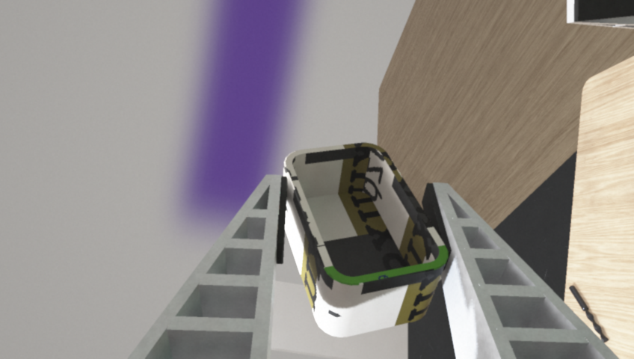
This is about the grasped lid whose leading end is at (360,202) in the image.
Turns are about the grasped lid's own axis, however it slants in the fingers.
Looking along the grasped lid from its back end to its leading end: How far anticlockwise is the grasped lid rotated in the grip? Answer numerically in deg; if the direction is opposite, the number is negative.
-16
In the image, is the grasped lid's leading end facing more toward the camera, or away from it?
Toward
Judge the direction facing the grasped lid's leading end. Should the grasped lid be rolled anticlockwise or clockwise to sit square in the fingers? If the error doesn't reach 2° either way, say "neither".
Clockwise
